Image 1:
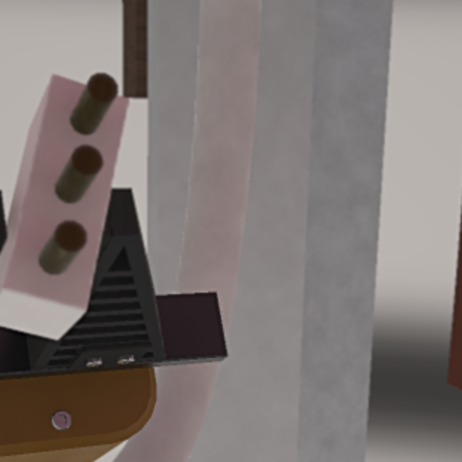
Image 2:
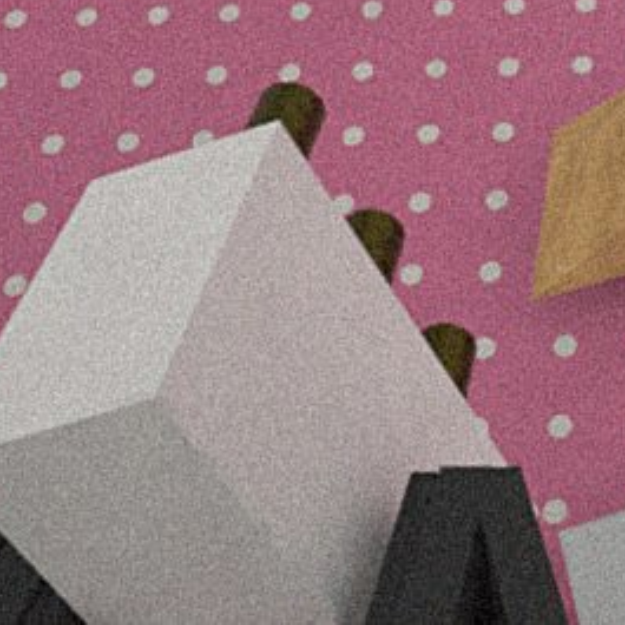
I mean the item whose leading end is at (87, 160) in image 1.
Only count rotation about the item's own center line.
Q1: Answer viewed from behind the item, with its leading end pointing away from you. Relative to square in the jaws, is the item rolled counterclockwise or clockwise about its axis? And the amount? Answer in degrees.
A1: 18° counterclockwise
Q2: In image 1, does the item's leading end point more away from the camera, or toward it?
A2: toward
